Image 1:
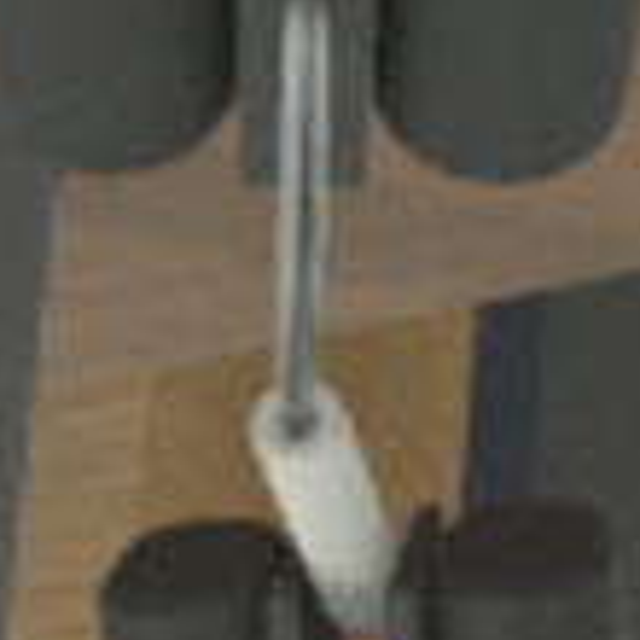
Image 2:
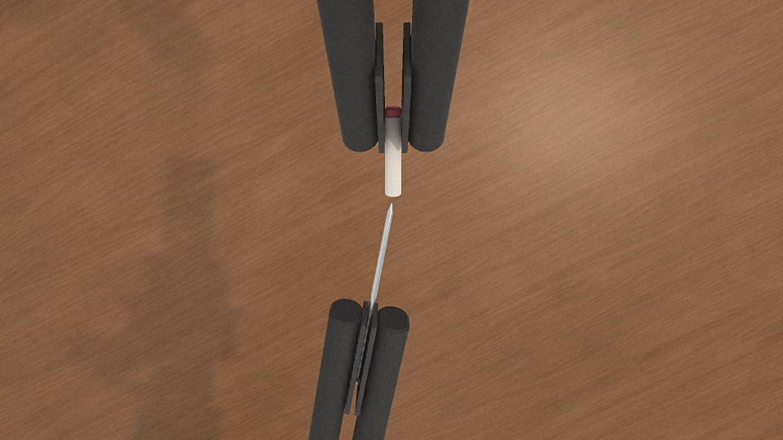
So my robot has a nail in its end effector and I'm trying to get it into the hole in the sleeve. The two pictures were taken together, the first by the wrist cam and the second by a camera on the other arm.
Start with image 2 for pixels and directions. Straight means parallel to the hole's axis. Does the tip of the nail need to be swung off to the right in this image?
No.

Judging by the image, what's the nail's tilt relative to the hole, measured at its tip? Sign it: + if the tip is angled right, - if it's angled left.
11°

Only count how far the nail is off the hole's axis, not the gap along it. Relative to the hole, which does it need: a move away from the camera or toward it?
away

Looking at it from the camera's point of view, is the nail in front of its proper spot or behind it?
front
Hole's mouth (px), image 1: (296, 421)
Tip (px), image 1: (296, 412)
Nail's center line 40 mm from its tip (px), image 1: (306, 30)
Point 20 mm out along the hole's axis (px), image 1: (229, 254)
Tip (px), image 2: (391, 202)
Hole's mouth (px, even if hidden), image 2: (393, 194)
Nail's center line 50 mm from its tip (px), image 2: (366, 332)
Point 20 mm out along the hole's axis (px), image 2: (393, 250)
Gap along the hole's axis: 3 mm
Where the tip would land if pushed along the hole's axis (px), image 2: (391, 195)
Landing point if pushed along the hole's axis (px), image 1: (304, 432)

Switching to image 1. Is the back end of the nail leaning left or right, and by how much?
Right, 10°

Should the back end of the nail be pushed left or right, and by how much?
Left, 10°
